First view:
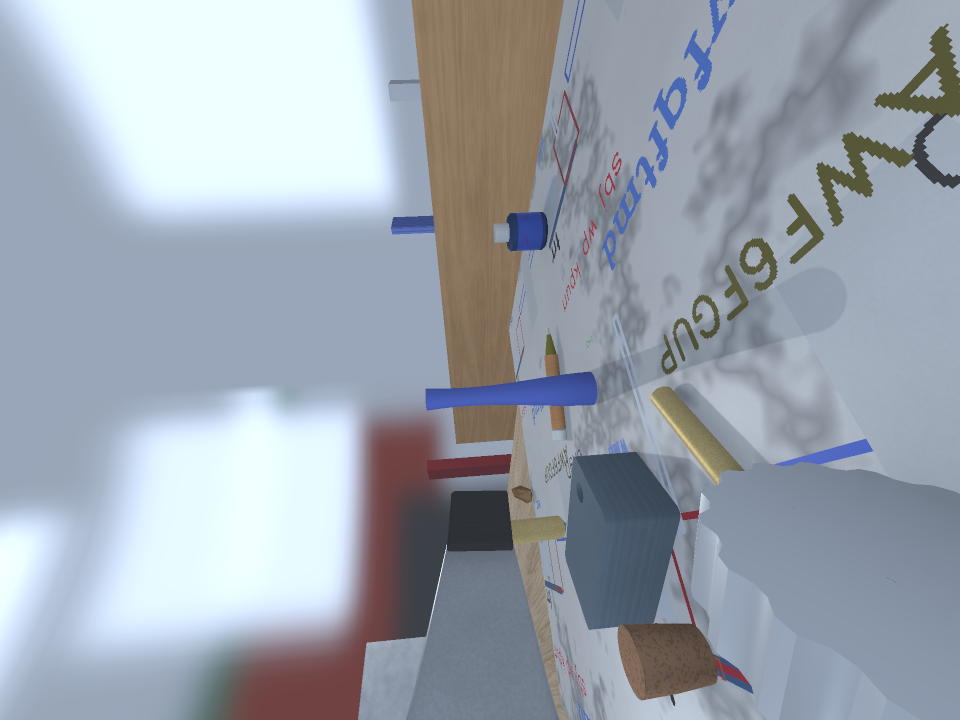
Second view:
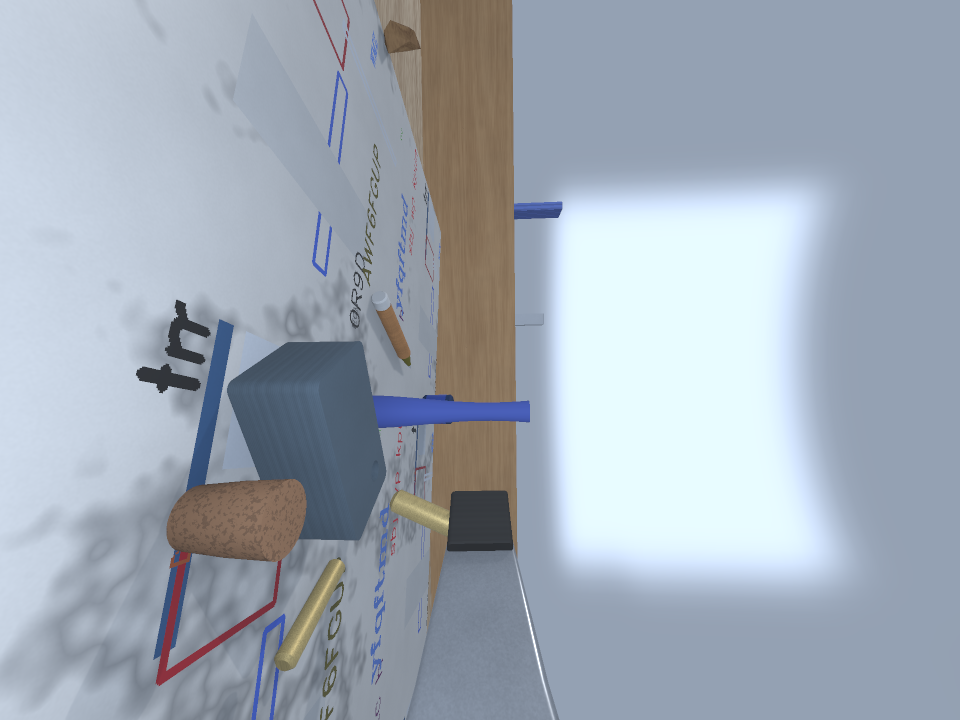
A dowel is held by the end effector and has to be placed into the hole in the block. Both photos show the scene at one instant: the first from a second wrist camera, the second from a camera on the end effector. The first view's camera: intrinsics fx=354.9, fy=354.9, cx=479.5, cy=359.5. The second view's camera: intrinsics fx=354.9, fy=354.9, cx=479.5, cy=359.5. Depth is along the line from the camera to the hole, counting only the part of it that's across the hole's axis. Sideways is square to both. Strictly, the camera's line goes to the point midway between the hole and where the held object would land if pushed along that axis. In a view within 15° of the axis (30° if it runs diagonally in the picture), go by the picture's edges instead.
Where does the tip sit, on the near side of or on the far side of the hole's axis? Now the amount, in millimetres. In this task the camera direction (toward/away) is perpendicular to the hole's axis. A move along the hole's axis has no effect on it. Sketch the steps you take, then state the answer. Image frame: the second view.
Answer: The second view: tip at [393, 498], hole at [375, 471]
The first view: tip at [561, 526], hole at [579, 492]
Let g be the gap along the axis, d the offset away from the second view's camera, and s the offset downward in the second view
s ≈ 10.6 mm
In the second view it looks 7.9 mm out along the axis: 0.94 g + 0.33 d - 0.01 s = 7.9
In the first view it looks 12.5 mm across the axis (down is positive): -1.0 d - 0.01 s = 12.5
Solving: g = 12.9 mm, d = -12.6 mm
So: 12.6 mm to the near side
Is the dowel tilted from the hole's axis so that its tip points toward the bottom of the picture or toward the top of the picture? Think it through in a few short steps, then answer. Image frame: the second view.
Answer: Tip at [393, 498]
20 mm back along its center line: [440, 519]
If it were straight, that would be at [444, 499]
The difference has a component of 20.4 px toward the bottom of the picture
At about 2.84 px/mm, that's 20.4 / 2.84 = 7.2 mm
Its tail end leans asin(7.2 / 20) = 21° that way, so its tip points toward the top of the picture
So: Up
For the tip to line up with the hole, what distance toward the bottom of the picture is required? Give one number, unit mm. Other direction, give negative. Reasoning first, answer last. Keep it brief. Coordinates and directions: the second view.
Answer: Tip at [393, 498], hole at [375, 471]
Gap along the axis ≈ 12.9 mm
Pushed straight in, it lands at [361, 498]
Its miss has a component of 27.4 px toward the bottom of the picture
Scale that way ≈ 2.58 px/mm
Offset = 27.4 / 2.58 = 10.6 mm
So: -10.6
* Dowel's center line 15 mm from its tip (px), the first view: [530, 530]
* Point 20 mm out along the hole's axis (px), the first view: [536, 495]
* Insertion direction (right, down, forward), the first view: [1.00, -0.06, 0.05]
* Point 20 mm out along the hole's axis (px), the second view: [420, 471]
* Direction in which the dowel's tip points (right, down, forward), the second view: [-0.93, -0.33, 0.18]
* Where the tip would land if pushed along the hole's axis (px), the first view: [592, 523]
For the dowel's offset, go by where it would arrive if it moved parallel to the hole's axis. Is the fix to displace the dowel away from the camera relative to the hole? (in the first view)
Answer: Yes
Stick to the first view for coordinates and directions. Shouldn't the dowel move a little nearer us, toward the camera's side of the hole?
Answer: No
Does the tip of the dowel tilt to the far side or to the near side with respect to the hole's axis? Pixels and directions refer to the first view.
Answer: Far side
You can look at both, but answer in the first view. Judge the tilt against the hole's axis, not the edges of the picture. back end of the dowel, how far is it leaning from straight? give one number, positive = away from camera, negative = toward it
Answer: -21°
